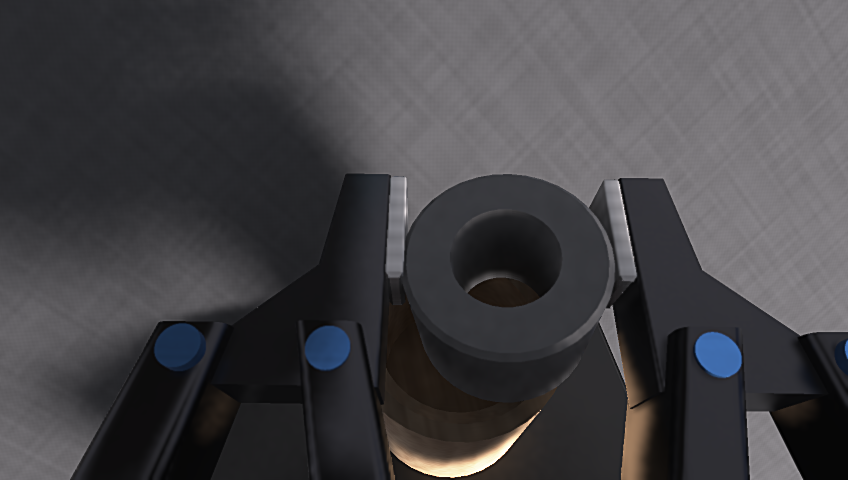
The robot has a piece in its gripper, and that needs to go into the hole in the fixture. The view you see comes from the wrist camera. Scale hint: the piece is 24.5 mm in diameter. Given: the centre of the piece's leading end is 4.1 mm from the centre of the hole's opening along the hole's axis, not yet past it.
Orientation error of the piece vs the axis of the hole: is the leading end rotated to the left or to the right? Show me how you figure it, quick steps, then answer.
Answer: Leading end at (502, 316)
10 mm back along its center line: (503, 288)
If it were straight, that would be at (512, 287)
The difference has a component of 8.1 px to the left
At about 7.82 px/mm, that's 8.1 / 7.82 = 1.0 mm
Its rear end leans asin(1.0 / 10) = 6° that way, so its leading end points to the right
Final answer: right
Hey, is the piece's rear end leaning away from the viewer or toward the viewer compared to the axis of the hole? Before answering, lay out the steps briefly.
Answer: If it were straight, the piece would be seen about 24° from end-on
It's seen about 22° from end-on
Its rear end leans 24 - 22 = 2° toward the viewer, so its leading end points away from the viewer
Final answer: toward
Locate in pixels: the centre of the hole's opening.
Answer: (458, 326)
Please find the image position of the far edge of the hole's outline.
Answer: (476, 257)
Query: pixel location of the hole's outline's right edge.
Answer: (538, 347)
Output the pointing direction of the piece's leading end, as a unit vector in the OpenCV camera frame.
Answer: [0.10, 0.50, 0.86]
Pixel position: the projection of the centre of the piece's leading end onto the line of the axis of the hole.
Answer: (459, 315)
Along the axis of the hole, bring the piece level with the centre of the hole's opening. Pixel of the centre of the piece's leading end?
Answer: (498, 327)
